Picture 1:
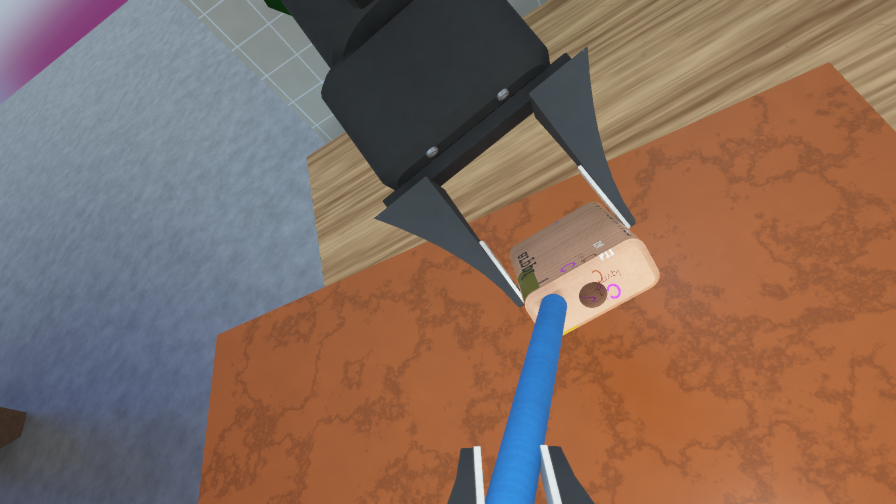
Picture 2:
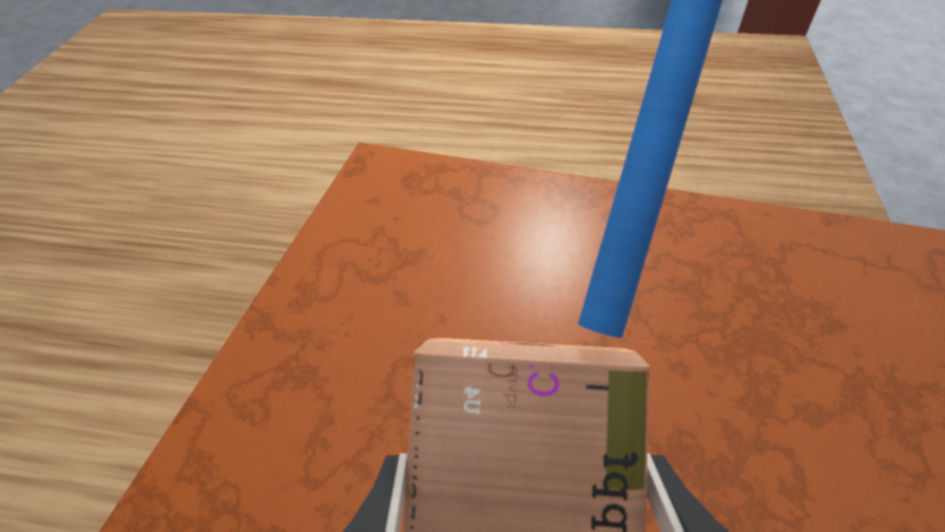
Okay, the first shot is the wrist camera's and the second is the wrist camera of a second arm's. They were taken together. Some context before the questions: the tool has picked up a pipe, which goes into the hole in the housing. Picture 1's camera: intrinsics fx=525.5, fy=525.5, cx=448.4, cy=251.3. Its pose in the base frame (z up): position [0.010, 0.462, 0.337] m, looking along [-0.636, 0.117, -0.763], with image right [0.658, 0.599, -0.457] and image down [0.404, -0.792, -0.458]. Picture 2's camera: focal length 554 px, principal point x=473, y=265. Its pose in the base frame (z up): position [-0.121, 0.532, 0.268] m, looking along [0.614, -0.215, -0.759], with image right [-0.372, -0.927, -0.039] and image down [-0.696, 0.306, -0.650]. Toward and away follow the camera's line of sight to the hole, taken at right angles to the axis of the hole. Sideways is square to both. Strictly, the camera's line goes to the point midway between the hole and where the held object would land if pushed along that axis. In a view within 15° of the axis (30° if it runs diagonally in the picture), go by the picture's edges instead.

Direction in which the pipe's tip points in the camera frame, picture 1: [0.27, -0.32, 0.91]
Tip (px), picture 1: x=553, y=305
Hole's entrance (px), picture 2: x=531, y=344
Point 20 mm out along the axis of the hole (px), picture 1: x=609, y=321
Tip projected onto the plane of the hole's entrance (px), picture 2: x=599, y=349
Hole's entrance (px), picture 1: x=593, y=295
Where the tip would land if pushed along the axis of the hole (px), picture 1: x=551, y=301

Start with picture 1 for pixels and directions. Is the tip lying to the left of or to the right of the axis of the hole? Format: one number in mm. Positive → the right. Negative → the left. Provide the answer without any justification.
-13.4
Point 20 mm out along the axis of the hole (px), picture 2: x=535, y=248
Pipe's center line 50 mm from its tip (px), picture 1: x=535, y=387
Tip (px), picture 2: x=599, y=330
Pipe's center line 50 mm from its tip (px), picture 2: x=674, y=76
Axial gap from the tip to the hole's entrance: 3.7 mm
